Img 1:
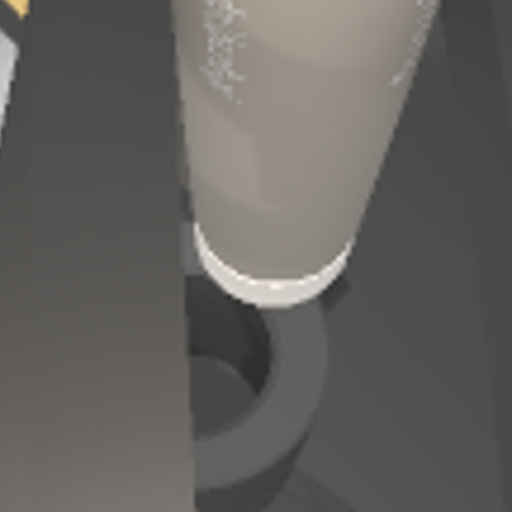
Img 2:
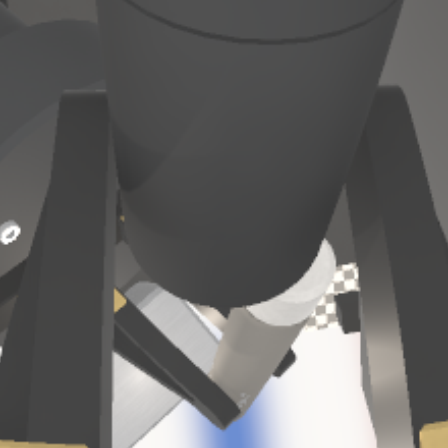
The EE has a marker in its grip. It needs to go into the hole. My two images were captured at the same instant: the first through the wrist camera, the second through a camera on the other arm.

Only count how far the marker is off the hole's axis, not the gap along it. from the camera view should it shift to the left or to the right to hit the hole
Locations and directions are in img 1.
to the left
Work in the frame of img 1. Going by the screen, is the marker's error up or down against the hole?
The error is up on the screen.
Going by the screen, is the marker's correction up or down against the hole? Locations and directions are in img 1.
The correction is down on the screen.
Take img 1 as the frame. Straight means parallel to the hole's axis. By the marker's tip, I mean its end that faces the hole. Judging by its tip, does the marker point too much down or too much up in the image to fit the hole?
up
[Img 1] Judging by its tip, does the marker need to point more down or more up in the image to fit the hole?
down
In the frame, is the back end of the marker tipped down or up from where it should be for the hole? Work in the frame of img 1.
down
